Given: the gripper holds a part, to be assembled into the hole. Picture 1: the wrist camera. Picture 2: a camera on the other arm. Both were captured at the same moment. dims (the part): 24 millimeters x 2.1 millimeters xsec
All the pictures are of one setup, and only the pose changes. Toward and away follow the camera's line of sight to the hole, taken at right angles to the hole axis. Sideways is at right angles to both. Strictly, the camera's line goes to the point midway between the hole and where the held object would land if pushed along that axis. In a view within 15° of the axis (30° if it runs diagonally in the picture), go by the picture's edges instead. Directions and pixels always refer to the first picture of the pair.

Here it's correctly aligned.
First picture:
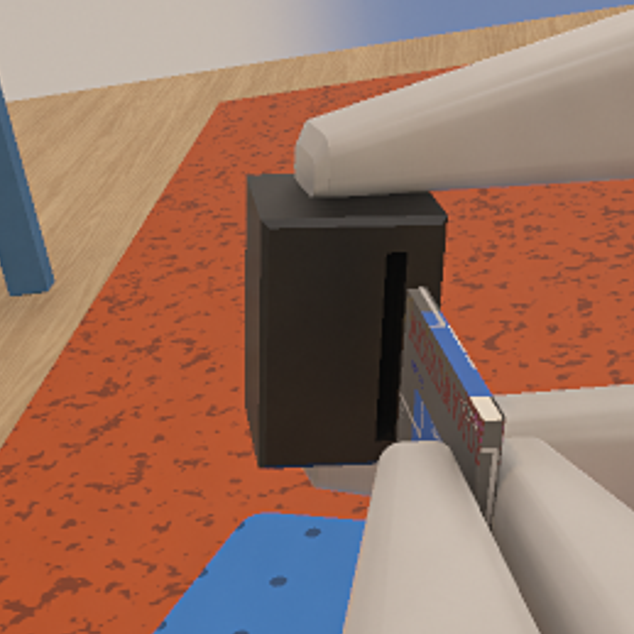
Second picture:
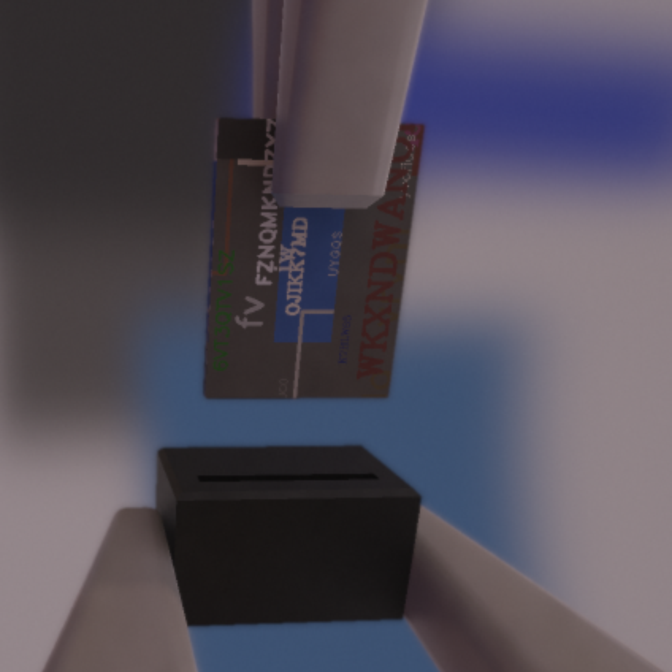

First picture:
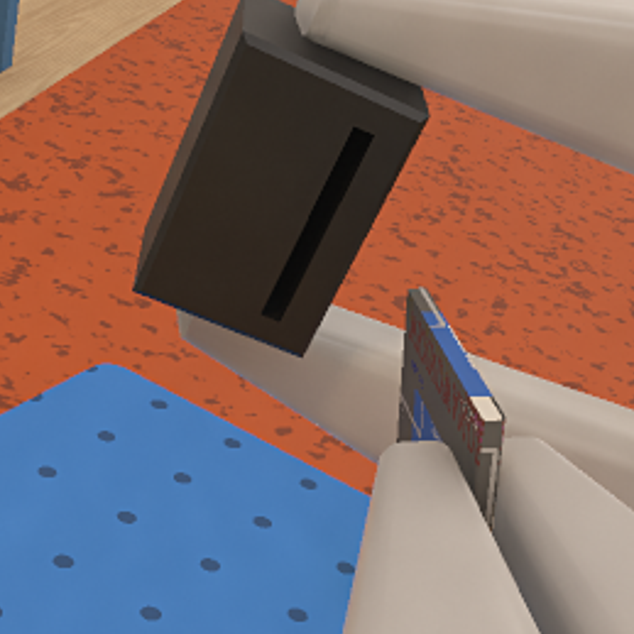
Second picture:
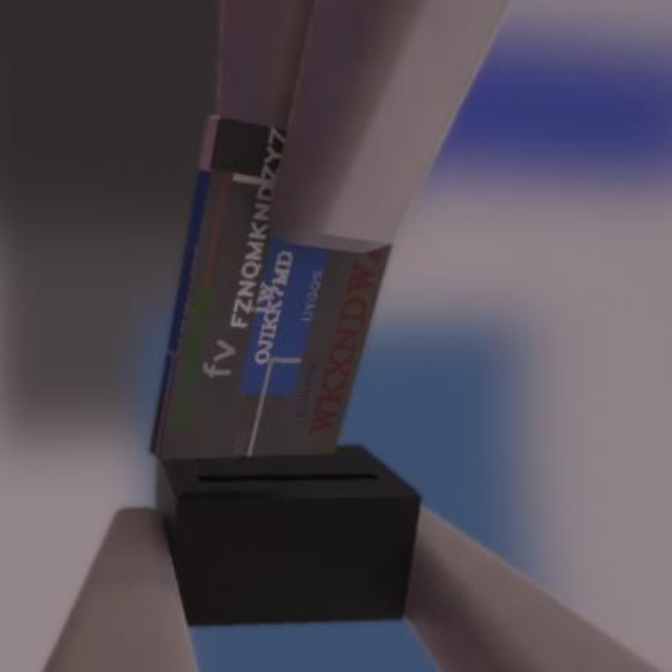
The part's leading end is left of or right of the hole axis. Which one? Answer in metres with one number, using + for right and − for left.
0.0083
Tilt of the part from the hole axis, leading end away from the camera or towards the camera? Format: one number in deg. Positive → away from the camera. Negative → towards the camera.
5
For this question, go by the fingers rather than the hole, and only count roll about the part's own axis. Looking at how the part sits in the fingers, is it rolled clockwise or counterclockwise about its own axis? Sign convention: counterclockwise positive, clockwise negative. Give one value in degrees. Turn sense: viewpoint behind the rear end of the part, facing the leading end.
0
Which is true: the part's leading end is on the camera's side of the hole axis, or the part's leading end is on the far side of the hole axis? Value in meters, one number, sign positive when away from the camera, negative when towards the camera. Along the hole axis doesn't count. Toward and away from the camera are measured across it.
0.0170
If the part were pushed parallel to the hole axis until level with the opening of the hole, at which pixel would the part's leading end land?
(403, 352)
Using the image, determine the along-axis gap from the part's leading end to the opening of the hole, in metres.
0.0084 m

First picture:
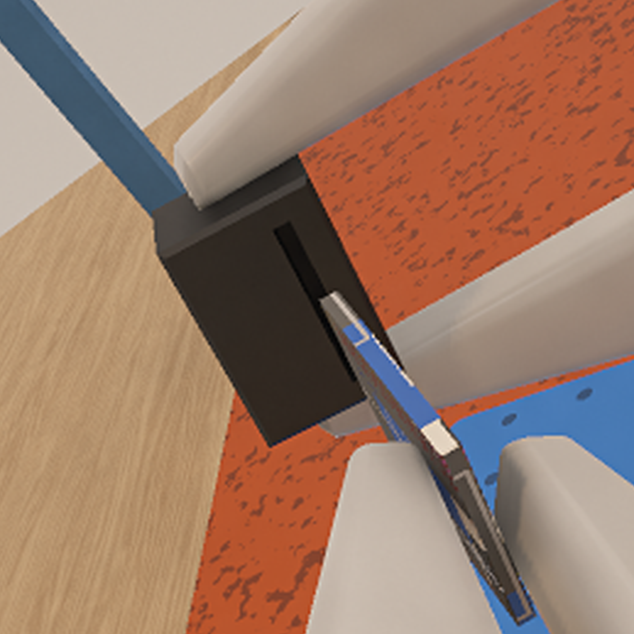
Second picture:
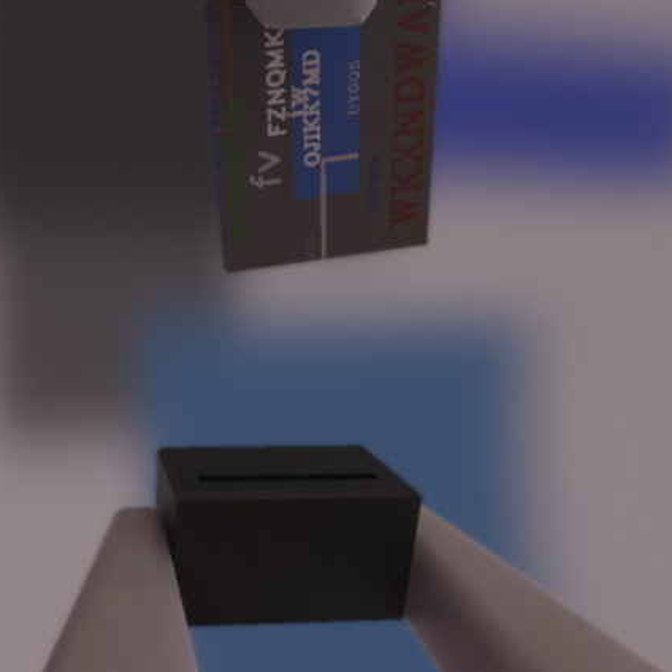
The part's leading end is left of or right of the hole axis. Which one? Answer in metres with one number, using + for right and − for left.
0.0017
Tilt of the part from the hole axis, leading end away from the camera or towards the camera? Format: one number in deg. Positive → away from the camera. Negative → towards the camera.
-8
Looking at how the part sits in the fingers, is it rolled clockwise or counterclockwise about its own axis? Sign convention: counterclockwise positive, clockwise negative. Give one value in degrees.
26
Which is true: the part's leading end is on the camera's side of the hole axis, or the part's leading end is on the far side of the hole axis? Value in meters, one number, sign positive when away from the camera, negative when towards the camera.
-0.0016
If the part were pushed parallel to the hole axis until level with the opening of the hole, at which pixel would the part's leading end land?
(329, 289)
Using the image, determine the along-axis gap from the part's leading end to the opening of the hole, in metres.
0.0282 m

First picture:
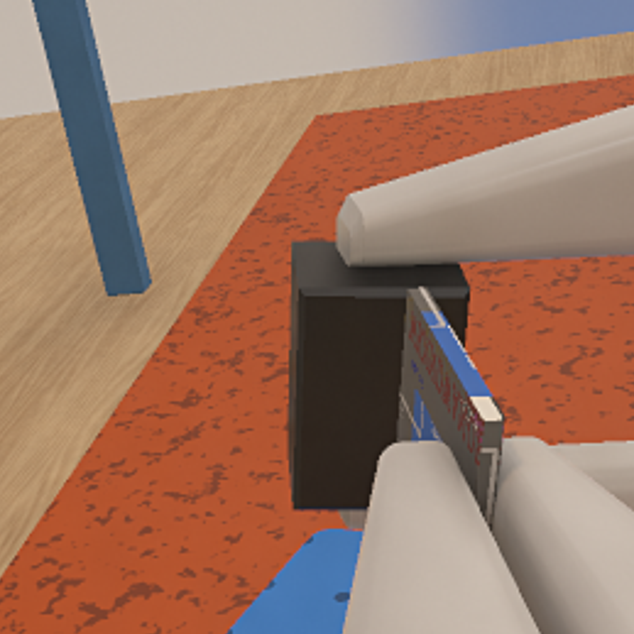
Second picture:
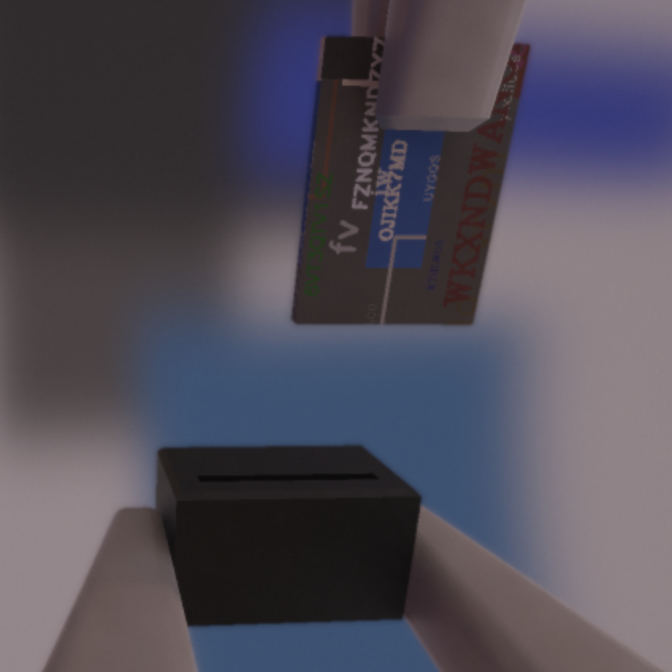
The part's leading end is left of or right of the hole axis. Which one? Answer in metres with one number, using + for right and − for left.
-0.0001
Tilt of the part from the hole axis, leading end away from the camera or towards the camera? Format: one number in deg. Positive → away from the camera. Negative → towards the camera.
-2
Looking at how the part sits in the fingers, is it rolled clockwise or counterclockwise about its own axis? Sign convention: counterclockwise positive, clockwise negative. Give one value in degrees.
0
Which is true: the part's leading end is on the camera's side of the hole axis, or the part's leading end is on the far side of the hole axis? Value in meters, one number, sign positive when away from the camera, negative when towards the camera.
-0.0126
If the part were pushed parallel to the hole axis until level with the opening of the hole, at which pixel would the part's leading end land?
(389, 322)
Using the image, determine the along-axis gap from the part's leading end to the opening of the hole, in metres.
0.0197 m

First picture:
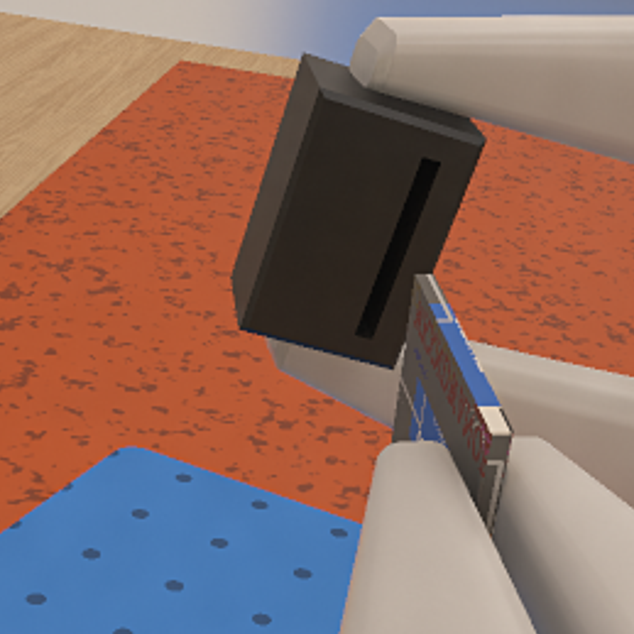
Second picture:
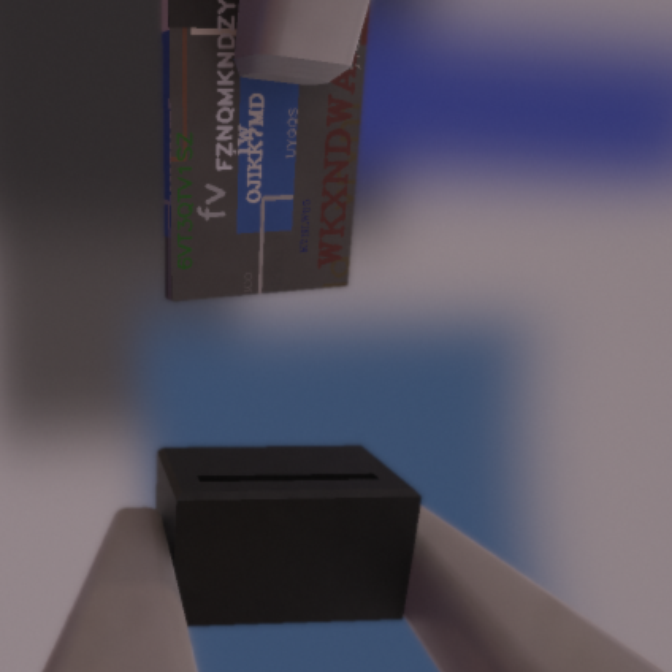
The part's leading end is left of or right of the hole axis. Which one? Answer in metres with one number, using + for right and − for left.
-0.0043
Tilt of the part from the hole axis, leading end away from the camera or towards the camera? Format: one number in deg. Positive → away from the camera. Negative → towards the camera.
-4
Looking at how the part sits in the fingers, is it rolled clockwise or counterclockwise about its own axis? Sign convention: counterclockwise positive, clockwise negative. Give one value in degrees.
-3
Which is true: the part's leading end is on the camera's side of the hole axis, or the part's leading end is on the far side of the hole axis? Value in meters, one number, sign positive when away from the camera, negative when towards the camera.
0.0037
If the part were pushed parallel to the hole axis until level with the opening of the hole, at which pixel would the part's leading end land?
(376, 290)
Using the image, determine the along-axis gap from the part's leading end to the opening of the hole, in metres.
0.0238 m

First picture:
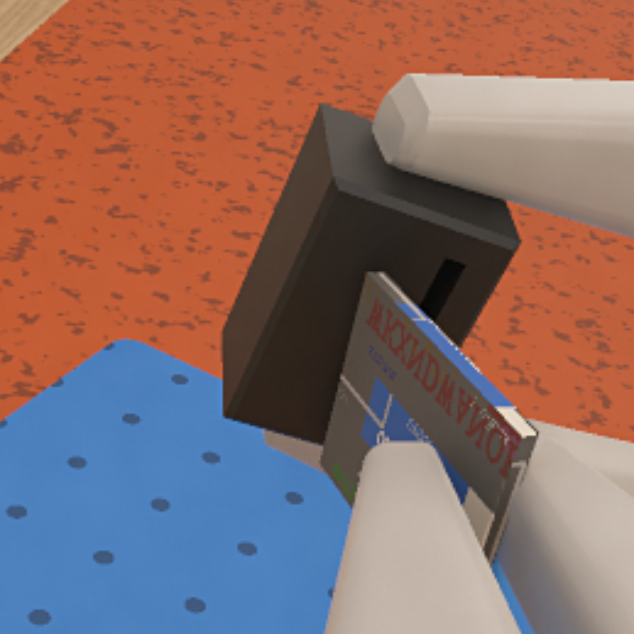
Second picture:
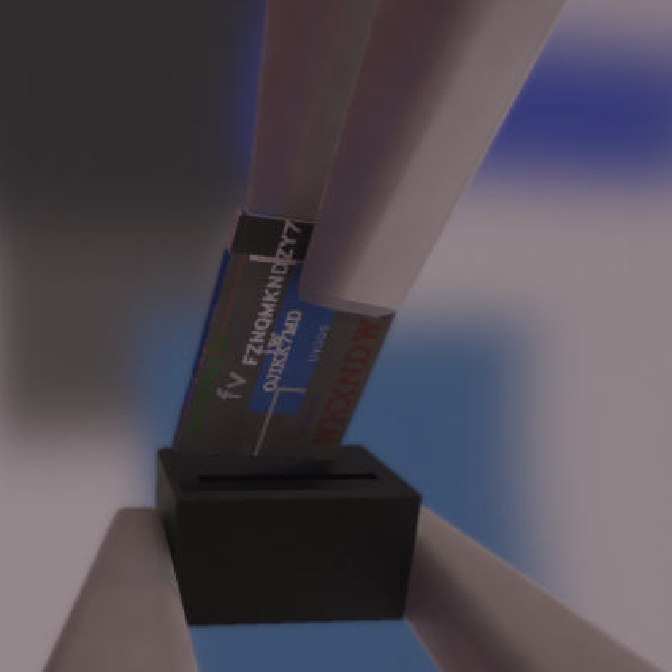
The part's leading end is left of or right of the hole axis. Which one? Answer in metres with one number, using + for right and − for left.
-0.0065
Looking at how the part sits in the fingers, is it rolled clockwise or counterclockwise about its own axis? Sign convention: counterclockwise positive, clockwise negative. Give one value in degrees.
-10
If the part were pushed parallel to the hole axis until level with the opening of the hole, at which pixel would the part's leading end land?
(348, 362)
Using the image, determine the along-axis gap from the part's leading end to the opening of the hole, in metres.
0.0017 m
